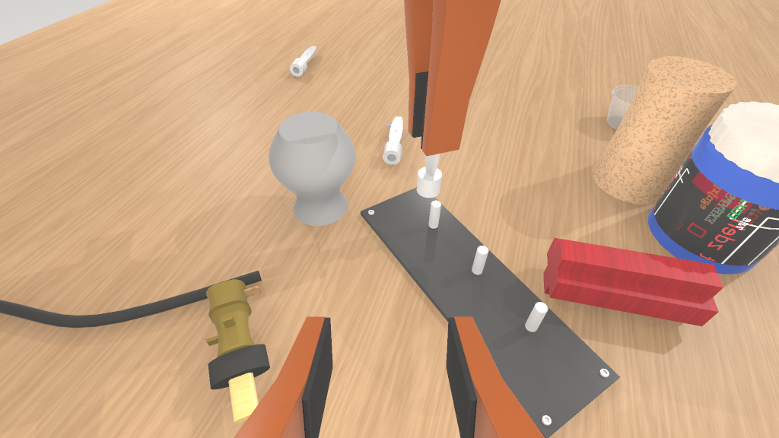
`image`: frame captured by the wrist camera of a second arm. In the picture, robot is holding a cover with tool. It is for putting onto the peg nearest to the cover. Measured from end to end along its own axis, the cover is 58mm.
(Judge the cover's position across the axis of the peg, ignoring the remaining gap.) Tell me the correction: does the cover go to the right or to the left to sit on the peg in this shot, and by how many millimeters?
To the right, 6 millimeters

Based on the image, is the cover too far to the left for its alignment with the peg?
Yes
